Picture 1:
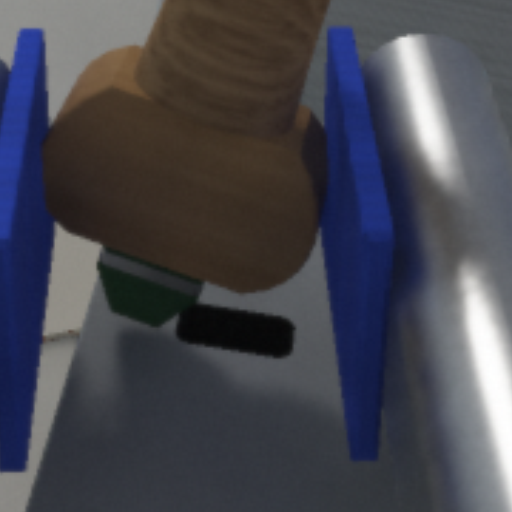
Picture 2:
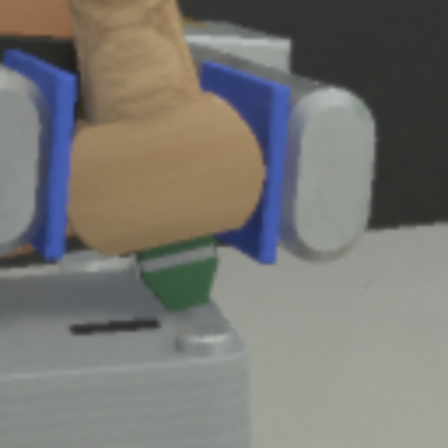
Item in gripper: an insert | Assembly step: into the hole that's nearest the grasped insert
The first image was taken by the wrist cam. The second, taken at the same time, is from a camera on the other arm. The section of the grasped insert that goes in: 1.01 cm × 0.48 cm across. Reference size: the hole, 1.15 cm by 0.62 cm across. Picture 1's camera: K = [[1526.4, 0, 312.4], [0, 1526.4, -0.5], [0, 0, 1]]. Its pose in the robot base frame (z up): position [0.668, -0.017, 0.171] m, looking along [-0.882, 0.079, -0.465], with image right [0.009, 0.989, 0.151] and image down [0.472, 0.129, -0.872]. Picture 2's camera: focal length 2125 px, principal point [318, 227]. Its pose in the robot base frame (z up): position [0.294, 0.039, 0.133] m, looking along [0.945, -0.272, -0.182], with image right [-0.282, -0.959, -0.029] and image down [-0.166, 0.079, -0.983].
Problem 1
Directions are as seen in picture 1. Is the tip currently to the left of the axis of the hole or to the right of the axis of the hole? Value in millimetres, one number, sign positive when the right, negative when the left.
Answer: -10
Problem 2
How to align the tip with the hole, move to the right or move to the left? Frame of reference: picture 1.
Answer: Right
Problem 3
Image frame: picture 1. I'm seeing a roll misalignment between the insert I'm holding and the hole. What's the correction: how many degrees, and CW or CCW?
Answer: 4° CCW
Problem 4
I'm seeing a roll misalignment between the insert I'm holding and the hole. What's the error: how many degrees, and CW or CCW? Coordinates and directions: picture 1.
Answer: 4° CW
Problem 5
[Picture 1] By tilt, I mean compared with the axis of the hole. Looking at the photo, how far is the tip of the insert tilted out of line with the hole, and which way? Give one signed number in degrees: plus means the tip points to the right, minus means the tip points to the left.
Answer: -10°
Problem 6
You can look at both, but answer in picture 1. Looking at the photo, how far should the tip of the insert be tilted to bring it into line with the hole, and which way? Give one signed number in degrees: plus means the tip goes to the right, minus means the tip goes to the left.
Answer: 10°
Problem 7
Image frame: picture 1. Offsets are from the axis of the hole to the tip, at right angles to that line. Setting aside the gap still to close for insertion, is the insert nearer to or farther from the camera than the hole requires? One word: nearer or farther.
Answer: nearer
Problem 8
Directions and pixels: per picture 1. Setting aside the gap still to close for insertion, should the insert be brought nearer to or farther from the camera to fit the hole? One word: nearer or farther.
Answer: farther
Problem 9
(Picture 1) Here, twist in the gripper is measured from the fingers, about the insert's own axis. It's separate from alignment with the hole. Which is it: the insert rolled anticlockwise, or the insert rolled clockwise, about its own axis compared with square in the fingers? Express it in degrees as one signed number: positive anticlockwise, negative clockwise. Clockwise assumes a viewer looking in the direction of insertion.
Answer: -12
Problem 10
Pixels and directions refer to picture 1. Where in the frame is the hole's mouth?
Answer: [235, 329]
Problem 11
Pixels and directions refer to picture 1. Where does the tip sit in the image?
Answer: [136, 312]
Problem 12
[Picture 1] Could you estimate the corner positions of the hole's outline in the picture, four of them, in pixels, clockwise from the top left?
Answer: [182, 300], [296, 318], [291, 360], [172, 341]
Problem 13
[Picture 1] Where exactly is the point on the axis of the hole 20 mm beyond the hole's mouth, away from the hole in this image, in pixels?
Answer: [263, 160]
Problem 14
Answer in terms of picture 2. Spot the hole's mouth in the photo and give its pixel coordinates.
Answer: [114, 326]
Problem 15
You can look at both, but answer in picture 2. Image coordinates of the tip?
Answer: [187, 305]
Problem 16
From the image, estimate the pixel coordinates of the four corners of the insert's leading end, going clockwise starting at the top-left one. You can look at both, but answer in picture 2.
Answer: [167, 308], [206, 299], [207, 303], [168, 312]
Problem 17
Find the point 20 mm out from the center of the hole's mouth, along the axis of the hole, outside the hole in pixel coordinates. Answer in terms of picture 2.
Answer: [107, 169]
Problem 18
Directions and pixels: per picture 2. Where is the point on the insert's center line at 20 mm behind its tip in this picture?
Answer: [154, 153]
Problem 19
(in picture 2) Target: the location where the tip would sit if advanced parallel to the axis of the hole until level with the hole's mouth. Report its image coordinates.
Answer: [188, 318]
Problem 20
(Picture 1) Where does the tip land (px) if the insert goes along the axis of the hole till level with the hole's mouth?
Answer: [135, 325]
